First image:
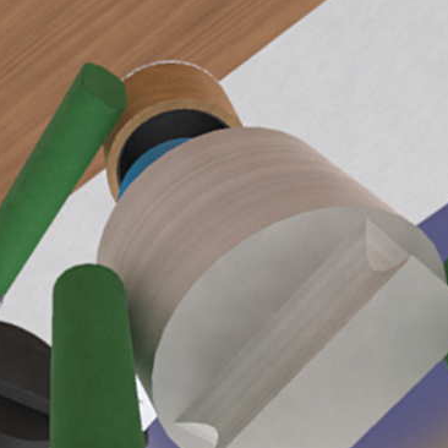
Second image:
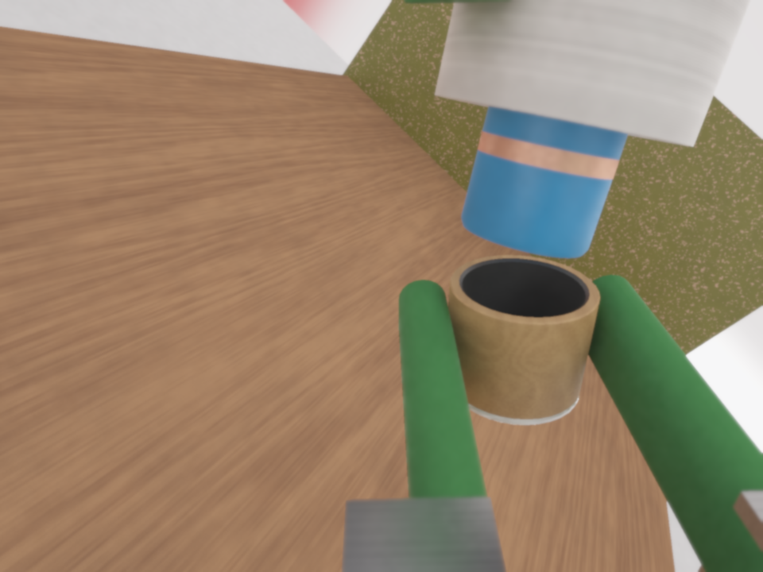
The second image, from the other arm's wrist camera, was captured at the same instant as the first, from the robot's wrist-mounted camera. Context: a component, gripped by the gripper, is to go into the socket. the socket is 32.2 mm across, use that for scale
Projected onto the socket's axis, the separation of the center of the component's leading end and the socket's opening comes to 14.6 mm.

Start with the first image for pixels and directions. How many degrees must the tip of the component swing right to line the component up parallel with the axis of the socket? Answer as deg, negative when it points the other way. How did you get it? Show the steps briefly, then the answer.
Tip at [176, 196]
50 mm back along its center line: [267, 306]
If it were straight, that would be at [208, 312]
The difference has a component of 58.4 px right
At about 5.2 px/mm, that's 58.4 / 5.2 = 11.2 mm
Its rear end leans asin(11.2 / 50) = 13° that way, so its tip points left
Answer: 13
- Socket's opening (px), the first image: [180, 169]
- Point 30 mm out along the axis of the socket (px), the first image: [197, 224]
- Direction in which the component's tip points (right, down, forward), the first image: [-0.27, -0.49, 0.83]
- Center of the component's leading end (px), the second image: [521, 236]
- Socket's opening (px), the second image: [522, 284]
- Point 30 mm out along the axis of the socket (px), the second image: [537, 174]
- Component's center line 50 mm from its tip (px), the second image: [585, 19]
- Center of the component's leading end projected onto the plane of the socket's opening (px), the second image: [515, 287]
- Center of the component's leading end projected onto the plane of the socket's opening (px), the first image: [169, 171]
